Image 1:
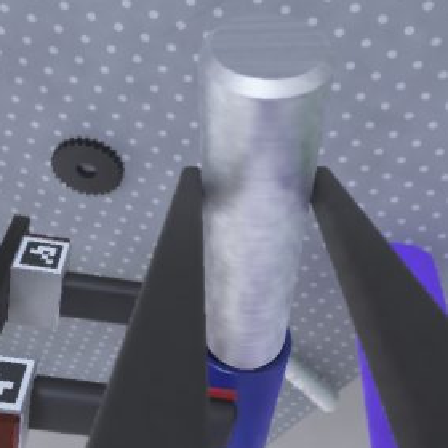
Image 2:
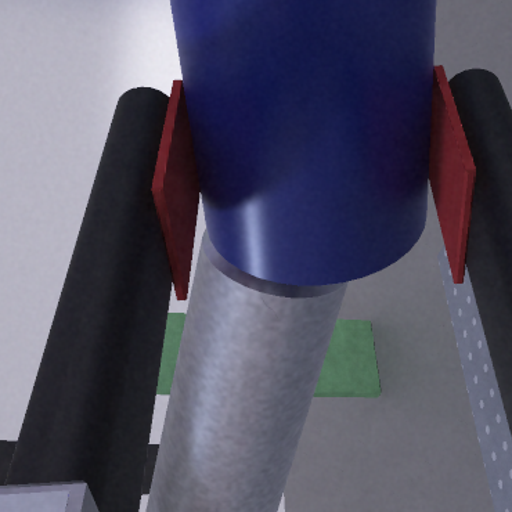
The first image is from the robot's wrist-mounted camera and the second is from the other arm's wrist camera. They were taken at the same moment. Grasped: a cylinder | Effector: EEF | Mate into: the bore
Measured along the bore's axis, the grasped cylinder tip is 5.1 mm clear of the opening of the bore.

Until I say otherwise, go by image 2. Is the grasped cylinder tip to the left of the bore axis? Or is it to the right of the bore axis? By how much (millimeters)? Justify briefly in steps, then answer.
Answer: Tip at (281, 239), bore at (316, 211)
Gap along the axis ≈ 5.1 mm
Pushed straight in, it lands at (278, 212)
Its miss has a component of 37.9 px left
Scale that way ≈ 6.85 px/mm
Offset = 37.9 / 6.85 = 5.5 mm
Answer: left, 5.5 mm

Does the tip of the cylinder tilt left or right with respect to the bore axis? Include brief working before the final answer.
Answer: Tip at (281, 239)
50 mm back along its center line: (220, 475)
If it were straight, that would be at (300, 447)
The difference has a component of 79.1 px left
At about 5.53 px/mm, that's 79.1 / 5.53 = 14.3 mm
Its tail end leans asin(14.3 / 50) = 17° that way, so its tip points right
Answer: right

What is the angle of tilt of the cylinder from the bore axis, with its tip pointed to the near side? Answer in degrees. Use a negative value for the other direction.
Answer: -7
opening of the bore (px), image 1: (238, 330)
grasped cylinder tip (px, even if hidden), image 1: (244, 332)
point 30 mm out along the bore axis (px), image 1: (255, 251)
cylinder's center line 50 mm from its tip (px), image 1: (252, 226)
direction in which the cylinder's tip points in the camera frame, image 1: [0.02, 0.71, 0.70]
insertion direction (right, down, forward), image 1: [-0.11, 0.88, 0.47]
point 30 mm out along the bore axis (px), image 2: (324, 353)
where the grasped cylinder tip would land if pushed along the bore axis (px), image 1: (241, 345)

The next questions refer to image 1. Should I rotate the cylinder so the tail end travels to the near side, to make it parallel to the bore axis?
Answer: no

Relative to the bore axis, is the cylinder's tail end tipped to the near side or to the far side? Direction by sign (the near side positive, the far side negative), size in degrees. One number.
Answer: +18
